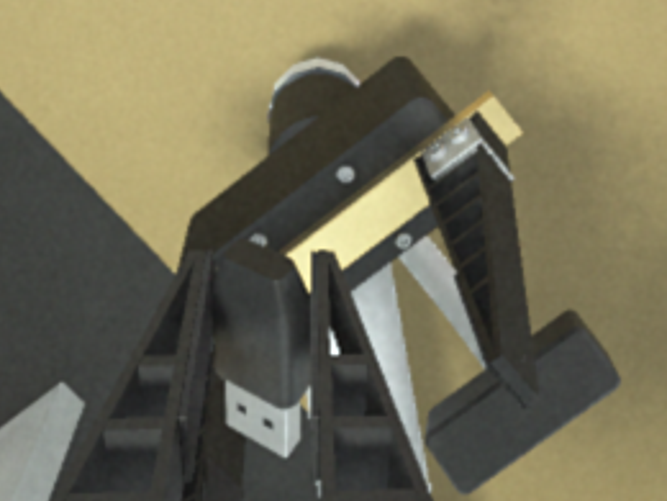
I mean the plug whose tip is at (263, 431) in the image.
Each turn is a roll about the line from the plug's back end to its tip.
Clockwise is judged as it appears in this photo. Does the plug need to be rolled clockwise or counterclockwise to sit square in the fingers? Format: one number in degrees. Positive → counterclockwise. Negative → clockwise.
+32

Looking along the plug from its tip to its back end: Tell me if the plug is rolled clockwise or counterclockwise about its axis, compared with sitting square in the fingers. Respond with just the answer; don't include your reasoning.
Counterclockwise
